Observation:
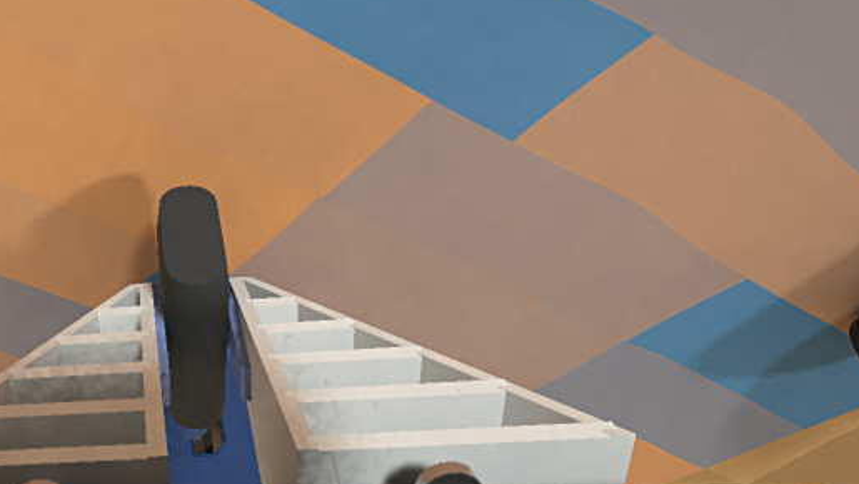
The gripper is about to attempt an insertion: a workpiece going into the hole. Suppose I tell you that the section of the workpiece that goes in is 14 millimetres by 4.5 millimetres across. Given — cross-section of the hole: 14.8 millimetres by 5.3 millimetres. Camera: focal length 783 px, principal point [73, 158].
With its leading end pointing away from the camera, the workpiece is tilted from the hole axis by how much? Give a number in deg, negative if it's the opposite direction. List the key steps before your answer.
Leading end at [193, 402]
30 mm back along its center line: [192, 306]
If it were straight, that would be at [185, 301]
The difference has a component of 6.0 px towards the camera
At about 5.4 px/mm, that's 6.0 / 5.4 = 1.1 mm
Its back end leans asin(1.1 / 30) = 2° that way, so its leading end points away from the camera
Final answer: 2
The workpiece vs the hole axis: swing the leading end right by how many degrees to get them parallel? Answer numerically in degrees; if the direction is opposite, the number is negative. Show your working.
Leading end at [193, 402]
30 mm back along its center line: [192, 306]
If it were straight, that would be at [185, 301]
The difference has a component of 6.3 px right
At about 6.64 px/mm, that's 6.3 / 6.64 = 0.9 mm
Its back end leans asin(0.9 / 30) = 2° that way, so its leading end points left
Final answer: 2
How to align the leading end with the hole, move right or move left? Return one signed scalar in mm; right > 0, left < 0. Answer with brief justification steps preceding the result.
Leading end at [193, 402], hole at [206, 414]
Gap along the axis ≈ 4.5 mm
Pushed straight in, it lands at [194, 415]
Its miss has a component of 12.0 px left
Scale that way ≈ 5.55 px/mm
Offset = 12.0 / 5.55 = 2.2 mm
Final answer: 2.2
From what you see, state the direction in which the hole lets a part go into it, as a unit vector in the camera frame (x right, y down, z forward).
[0.14, 0.73, 0.67]
